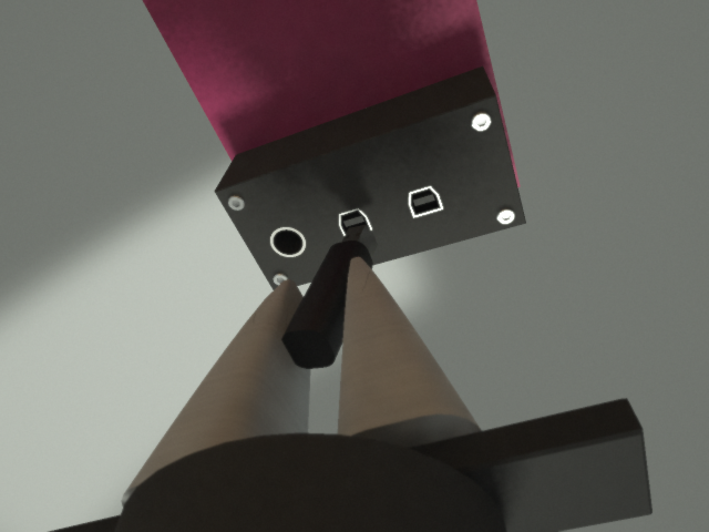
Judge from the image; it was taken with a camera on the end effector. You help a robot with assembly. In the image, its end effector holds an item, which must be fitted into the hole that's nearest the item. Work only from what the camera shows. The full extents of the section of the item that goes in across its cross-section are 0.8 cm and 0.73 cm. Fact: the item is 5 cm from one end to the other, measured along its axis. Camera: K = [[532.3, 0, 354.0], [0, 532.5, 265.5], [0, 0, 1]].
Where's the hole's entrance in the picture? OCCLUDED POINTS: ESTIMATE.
[353, 222]
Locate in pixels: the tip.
[361, 236]
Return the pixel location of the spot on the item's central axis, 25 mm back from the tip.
[338, 284]
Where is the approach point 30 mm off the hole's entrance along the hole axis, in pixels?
[346, 279]
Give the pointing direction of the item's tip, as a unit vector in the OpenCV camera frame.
[0.25, -0.55, 0.80]
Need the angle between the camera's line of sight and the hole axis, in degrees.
32
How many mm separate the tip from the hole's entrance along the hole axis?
11.9 mm
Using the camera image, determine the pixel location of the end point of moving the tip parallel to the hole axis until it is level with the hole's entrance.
[363, 216]
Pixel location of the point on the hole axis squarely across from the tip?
[350, 243]
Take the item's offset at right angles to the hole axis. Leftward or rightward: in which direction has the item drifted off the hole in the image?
Rightward
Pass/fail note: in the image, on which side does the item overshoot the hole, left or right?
Right
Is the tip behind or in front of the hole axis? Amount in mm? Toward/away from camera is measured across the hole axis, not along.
2.9 mm in front
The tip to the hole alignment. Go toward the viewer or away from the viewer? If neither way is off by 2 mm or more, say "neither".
away
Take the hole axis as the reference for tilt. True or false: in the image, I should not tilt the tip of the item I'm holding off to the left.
False
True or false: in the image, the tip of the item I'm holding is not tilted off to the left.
True
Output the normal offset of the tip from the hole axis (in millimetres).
4.1
